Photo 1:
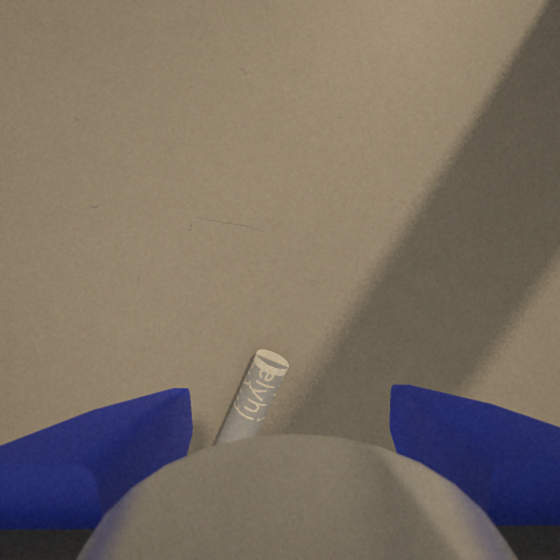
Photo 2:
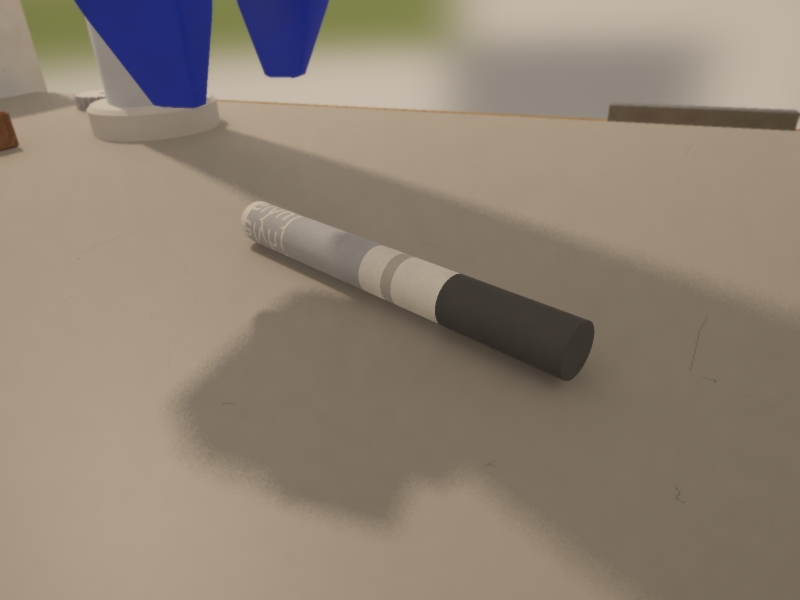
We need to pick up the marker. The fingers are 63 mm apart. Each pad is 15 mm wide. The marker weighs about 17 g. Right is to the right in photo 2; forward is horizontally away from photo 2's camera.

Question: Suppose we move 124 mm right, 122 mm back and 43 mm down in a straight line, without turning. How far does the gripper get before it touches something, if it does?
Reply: All the way
